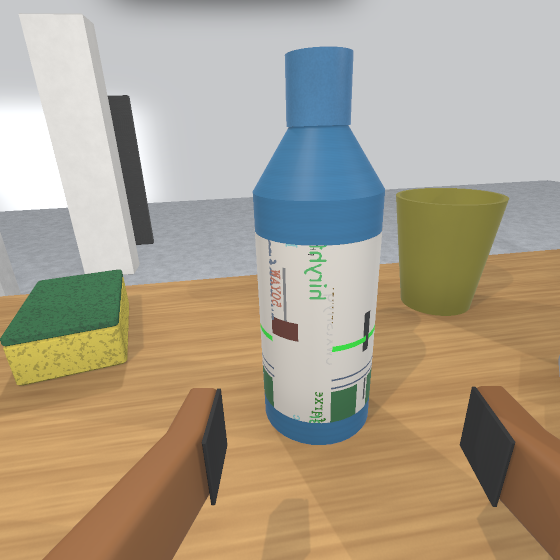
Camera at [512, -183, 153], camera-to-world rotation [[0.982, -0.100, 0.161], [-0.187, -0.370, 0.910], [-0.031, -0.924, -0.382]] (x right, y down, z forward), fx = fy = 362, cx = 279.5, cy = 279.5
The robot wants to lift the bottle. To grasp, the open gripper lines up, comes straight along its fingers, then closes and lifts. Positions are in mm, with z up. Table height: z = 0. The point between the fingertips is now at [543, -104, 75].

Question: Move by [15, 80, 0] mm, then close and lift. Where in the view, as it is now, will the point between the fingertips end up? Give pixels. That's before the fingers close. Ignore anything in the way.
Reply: [315, 298]

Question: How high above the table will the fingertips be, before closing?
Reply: 75 mm

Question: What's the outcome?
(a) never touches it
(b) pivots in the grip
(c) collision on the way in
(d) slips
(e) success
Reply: e

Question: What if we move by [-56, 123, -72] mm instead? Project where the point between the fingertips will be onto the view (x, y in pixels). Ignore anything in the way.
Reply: [191, 383]

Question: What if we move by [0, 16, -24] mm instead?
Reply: [325, 437]

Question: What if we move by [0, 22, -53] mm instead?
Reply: [319, 479]

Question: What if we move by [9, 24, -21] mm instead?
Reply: [342, 411]

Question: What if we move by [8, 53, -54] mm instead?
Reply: [317, 423]

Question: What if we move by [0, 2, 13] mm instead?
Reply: [342, 374]

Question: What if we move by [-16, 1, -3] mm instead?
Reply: [289, 431]

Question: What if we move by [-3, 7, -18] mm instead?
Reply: [325, 447]
